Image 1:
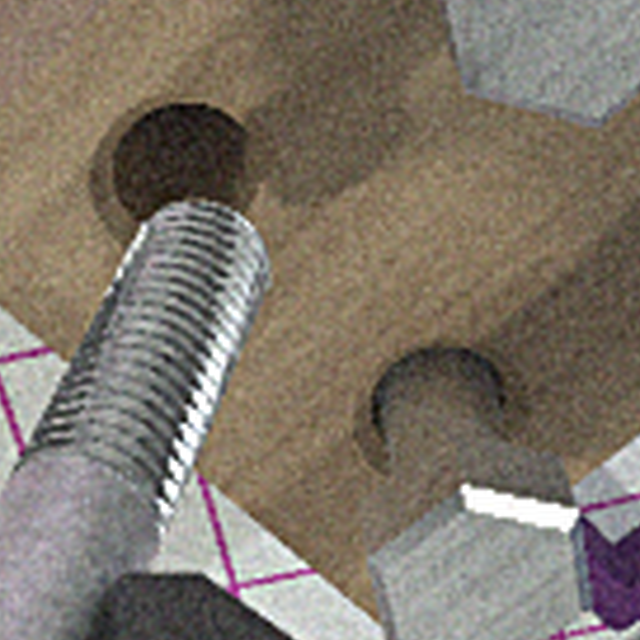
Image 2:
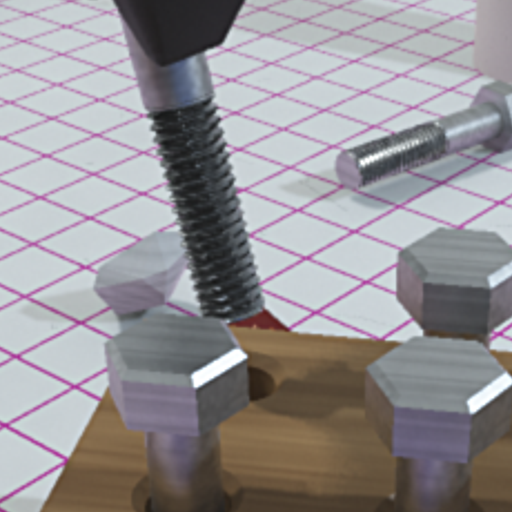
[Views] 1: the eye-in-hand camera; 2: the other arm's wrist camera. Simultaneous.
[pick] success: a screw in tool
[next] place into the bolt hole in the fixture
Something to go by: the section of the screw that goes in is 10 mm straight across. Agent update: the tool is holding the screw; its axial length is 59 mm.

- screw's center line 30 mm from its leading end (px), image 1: [79, 522]
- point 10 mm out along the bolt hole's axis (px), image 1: [190, 241]

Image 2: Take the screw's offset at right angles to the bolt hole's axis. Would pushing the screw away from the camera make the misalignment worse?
No
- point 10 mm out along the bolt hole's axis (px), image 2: [233, 317]
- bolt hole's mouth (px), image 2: [236, 376]
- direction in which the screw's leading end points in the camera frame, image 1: [0.35, -0.52, 0.78]
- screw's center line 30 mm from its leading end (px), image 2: [179, 99]
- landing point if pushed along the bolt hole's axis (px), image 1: [200, 187]
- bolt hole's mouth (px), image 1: [187, 181]
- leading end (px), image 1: [204, 257]
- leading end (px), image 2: [233, 312]
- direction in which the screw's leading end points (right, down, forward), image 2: [0.20, 0.85, 0.50]

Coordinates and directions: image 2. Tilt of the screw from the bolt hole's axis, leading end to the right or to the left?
right

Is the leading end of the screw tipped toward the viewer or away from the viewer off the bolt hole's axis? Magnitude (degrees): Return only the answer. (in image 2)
toward, 11.4°

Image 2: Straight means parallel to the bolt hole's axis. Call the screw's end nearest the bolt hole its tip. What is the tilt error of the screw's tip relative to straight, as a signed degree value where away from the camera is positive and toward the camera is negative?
-11.4°
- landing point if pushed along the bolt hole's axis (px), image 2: [237, 380]

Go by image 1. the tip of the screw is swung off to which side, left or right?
right

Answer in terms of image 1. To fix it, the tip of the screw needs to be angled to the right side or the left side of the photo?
It needs to be angled to the left side.
